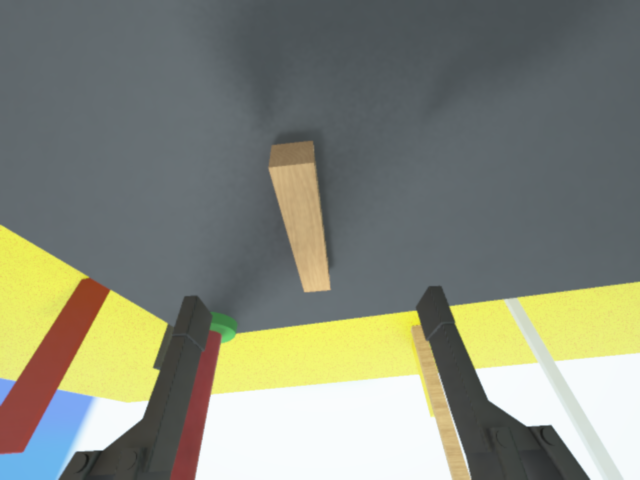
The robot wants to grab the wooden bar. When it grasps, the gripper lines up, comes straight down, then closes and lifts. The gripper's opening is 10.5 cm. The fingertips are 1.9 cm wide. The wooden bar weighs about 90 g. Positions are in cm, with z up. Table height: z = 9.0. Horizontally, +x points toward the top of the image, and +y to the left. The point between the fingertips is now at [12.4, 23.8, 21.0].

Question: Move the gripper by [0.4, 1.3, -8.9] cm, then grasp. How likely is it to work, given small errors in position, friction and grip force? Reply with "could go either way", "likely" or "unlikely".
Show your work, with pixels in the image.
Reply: Open fingertips: [216, 184] and [367, 180]
Their height above the table: 3.2 cm
Way in: clear.
Between the pads: nothing. They close 0.3 cm short of it.
Answer: unlikely
